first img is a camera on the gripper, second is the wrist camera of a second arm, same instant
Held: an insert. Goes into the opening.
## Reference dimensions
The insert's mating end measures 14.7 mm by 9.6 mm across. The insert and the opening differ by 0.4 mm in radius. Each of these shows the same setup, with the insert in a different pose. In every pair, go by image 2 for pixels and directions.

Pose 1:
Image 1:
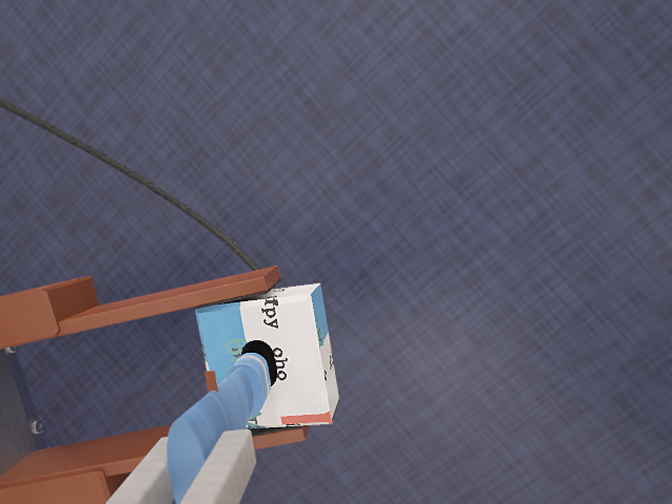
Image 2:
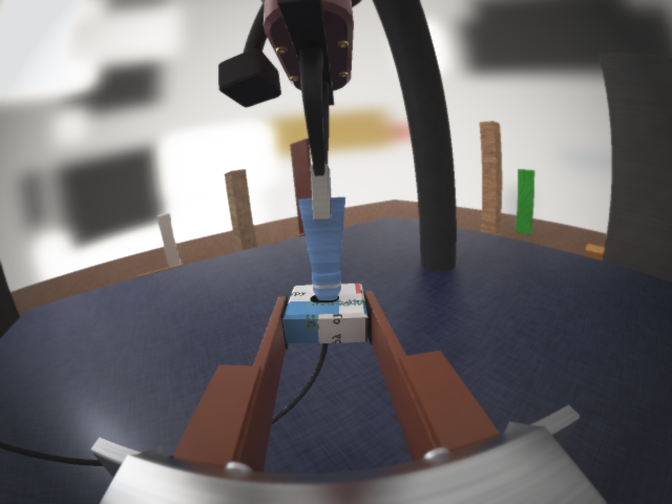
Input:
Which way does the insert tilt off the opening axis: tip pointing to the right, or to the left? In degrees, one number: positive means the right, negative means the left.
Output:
0

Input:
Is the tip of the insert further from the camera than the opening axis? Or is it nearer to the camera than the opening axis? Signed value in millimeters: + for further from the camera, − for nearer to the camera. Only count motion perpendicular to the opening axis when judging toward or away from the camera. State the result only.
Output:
-0.9

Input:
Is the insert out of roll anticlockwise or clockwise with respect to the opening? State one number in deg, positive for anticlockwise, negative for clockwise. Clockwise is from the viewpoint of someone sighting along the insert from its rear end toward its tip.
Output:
-1

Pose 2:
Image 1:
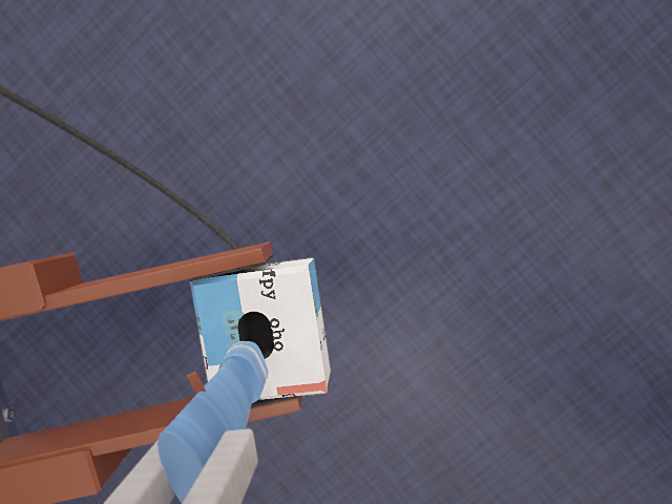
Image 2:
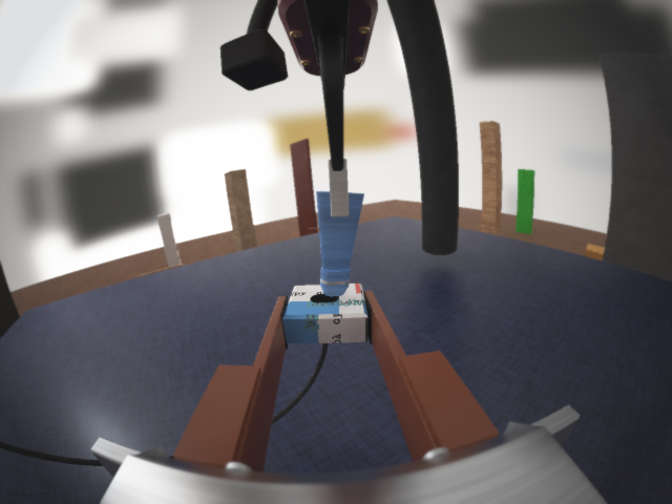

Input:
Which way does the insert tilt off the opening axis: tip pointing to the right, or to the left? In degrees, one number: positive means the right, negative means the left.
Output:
-6

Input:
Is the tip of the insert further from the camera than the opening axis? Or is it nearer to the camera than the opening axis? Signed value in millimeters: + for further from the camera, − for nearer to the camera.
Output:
-1.6

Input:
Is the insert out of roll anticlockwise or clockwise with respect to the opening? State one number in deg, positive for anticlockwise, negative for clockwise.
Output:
13

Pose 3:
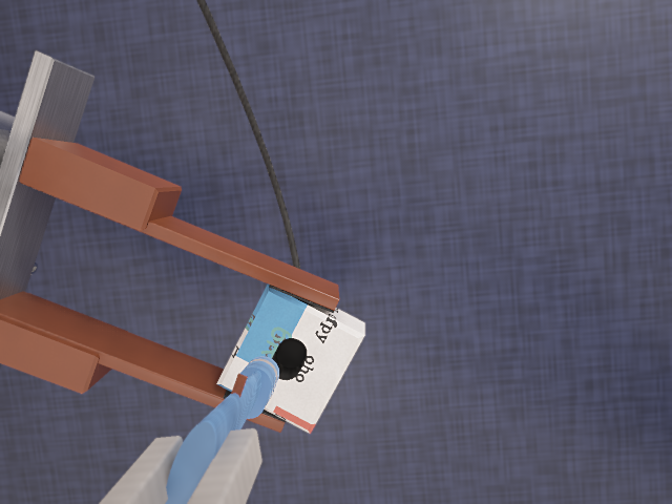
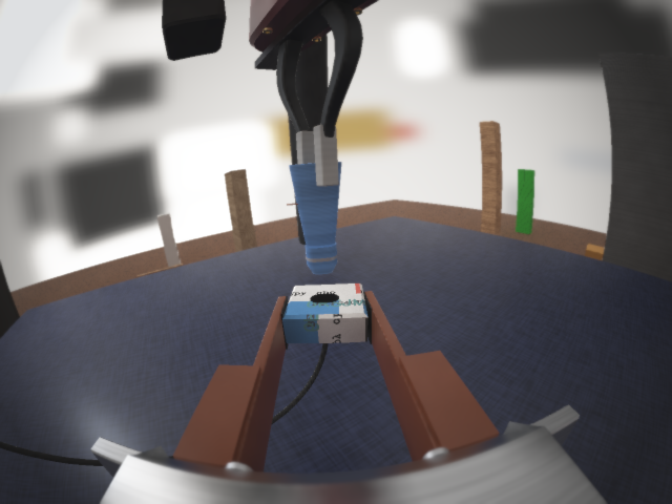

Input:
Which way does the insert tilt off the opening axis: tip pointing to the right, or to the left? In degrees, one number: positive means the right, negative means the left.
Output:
0

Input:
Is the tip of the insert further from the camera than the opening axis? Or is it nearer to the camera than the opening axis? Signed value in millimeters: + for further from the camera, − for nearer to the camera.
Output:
-4.5

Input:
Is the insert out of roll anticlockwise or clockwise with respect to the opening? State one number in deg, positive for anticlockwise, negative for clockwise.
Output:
8

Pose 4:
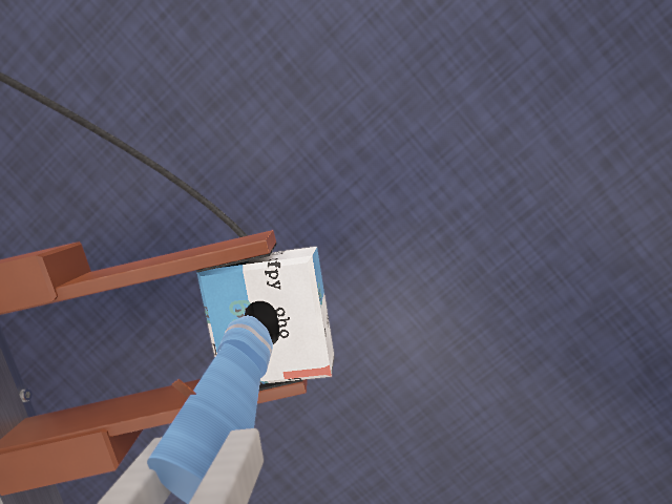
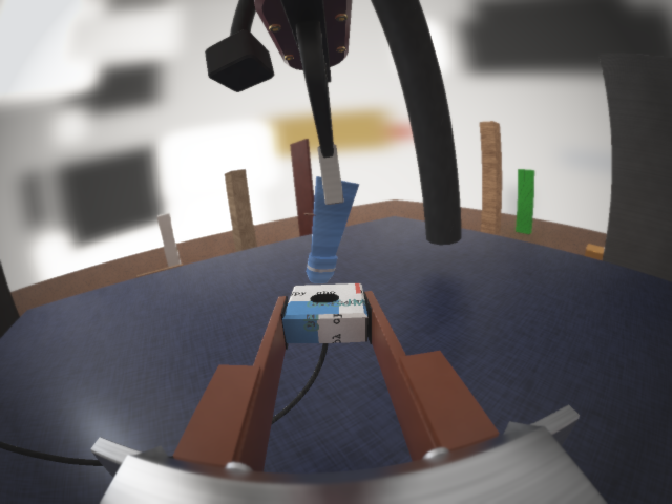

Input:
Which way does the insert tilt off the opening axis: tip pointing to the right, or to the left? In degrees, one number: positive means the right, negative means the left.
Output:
-14

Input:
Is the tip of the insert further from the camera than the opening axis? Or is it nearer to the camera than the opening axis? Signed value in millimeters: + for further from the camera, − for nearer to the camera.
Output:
0.4

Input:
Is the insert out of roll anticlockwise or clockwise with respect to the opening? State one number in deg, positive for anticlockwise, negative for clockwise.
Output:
30

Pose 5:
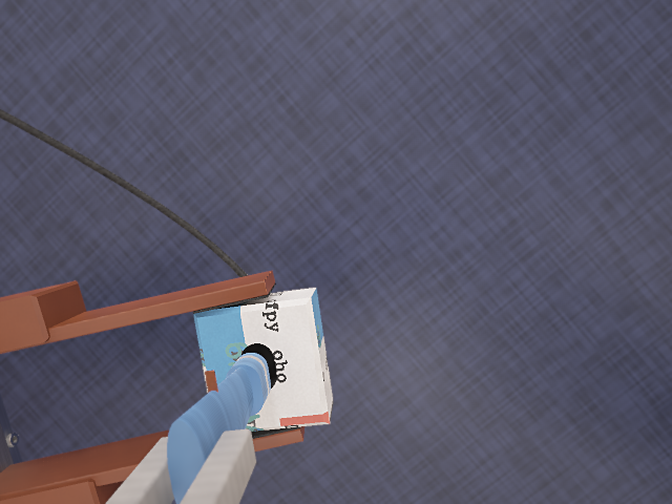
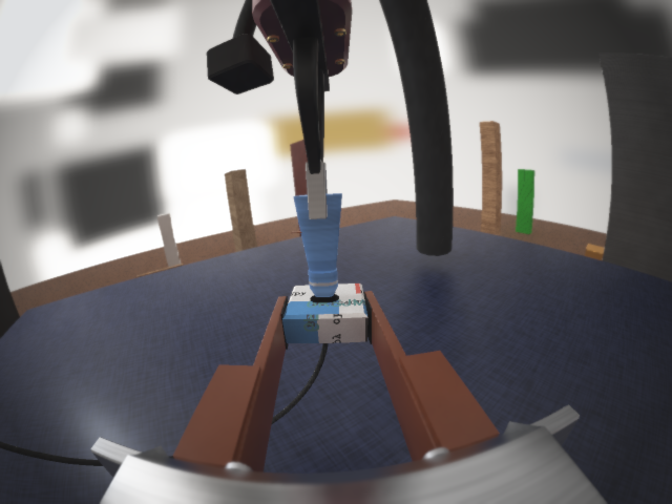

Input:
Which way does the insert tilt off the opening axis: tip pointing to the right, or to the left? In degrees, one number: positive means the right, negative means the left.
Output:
0

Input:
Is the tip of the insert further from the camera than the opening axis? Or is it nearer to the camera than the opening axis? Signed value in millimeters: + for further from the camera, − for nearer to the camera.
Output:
0.0

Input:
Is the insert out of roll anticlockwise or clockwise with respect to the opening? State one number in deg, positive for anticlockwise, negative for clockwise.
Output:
0
